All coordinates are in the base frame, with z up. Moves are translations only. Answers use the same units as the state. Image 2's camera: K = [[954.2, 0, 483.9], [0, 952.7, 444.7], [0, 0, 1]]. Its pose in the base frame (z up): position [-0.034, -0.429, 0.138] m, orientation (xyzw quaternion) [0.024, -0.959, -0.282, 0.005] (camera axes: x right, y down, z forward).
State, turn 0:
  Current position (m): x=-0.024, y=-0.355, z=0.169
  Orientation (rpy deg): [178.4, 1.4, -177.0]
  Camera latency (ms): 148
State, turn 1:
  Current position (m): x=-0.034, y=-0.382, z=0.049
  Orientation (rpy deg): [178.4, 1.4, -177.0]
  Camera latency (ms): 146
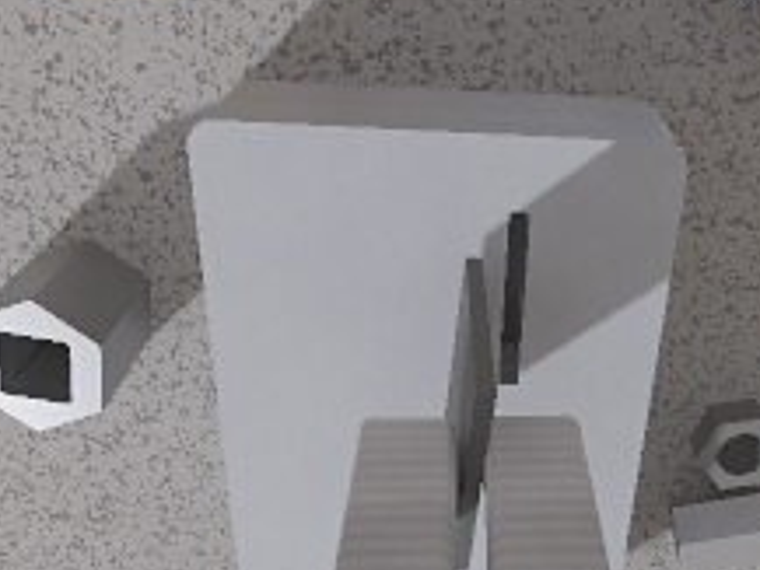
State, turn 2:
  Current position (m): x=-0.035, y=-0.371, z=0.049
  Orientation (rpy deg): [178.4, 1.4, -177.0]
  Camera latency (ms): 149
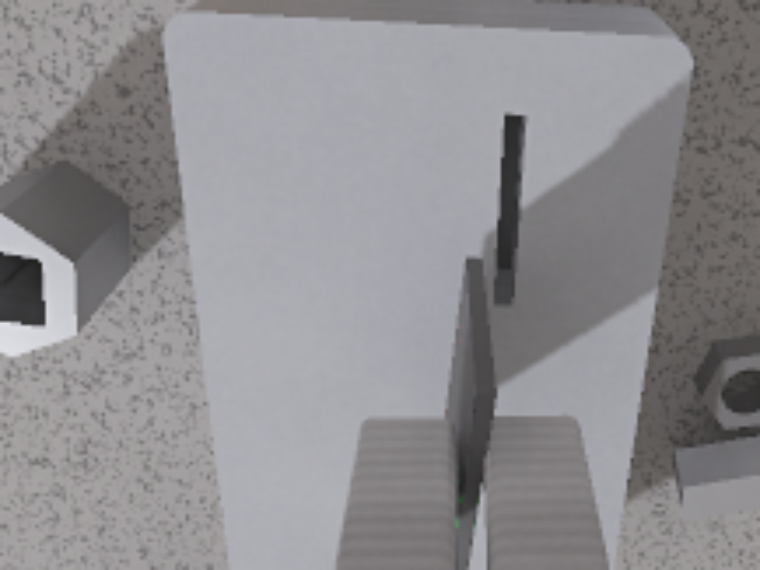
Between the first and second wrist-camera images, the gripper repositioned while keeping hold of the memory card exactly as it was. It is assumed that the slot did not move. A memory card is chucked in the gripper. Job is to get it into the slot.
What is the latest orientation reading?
[178.4, 1.4, -177.0]
